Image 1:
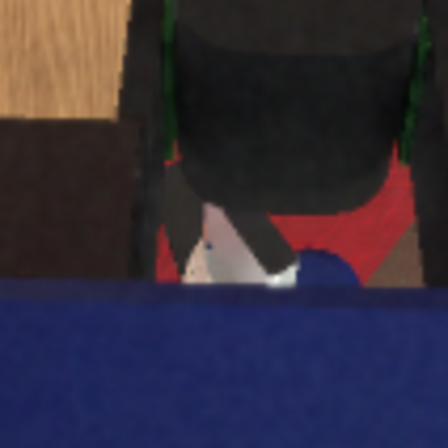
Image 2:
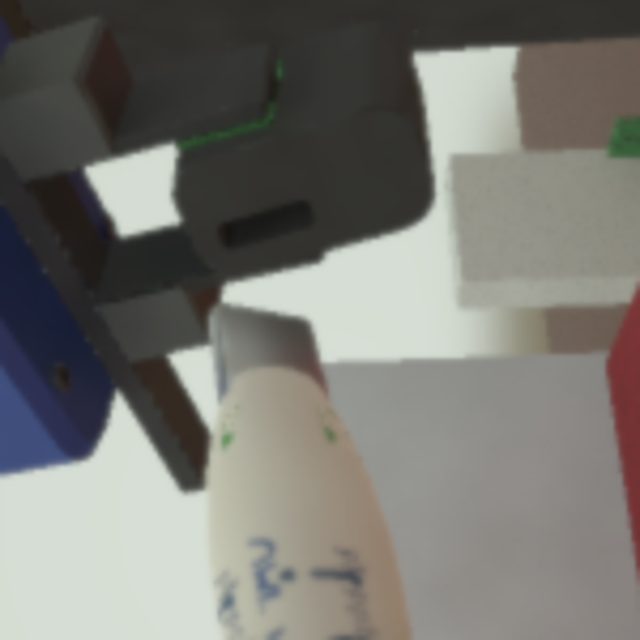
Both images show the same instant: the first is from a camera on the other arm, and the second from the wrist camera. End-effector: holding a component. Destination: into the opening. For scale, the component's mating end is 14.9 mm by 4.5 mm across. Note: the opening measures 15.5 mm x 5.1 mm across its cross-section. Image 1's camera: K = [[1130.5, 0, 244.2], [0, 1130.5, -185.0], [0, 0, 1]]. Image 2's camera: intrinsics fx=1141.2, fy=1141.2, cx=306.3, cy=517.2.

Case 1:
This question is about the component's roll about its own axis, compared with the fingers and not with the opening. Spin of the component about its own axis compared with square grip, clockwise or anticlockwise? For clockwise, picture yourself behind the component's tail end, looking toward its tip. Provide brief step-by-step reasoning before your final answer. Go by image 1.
Across its tip, its midline runs from (236, 231) to (264, 211)
Square in the fingers, that would run from (234, 227) to (267, 215)
So it's rolled about 16° clockwise
So: clockwise
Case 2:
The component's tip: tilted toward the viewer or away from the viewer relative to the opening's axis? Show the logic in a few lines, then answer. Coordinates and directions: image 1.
Tip at (250, 221)
20 mm back along its center line: (245, 275)
If it were straight, that would be at (246, 298)
The difference has a component of 21.4 px away from the viewer
At about 7.31 px/mm, that's 21.4 / 7.31 = 2.9 mm
Its tail end leans asin(2.9 / 20) = 8° that way, so its tip points toward the viewer
So: toward
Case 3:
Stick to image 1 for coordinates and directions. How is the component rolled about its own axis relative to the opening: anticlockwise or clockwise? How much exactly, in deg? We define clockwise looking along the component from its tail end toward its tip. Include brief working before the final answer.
Across its tip, its midline runs from (236, 231) to (264, 211)
Matched to the opening, that would run from (233, 221) to (268, 222)
So it's rolled about 37° clockwise
So: clockwise, 37°
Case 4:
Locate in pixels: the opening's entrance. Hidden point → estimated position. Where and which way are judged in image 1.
(256, 108)
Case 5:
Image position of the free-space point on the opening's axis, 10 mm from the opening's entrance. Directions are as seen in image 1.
(253, 159)
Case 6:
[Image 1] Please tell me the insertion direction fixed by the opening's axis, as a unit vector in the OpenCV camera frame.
[0.02, -0.75, -0.67]
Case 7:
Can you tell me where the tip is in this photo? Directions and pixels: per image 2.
(260, 322)
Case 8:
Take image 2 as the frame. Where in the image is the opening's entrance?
(266, 225)
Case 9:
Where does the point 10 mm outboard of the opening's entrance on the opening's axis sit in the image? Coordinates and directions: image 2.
(264, 264)
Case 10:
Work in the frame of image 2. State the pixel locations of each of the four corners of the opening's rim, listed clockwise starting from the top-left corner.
(213, 225), (307, 198), (318, 225), (225, 251)
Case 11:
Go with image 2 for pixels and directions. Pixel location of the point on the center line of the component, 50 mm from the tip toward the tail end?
(309, 590)
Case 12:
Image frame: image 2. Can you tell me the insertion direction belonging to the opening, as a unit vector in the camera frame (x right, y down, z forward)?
[0.01, -0.75, 0.66]
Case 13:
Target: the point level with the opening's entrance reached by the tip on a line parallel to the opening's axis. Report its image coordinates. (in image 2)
(265, 225)
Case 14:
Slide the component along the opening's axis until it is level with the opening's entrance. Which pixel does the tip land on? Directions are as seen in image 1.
(256, 109)
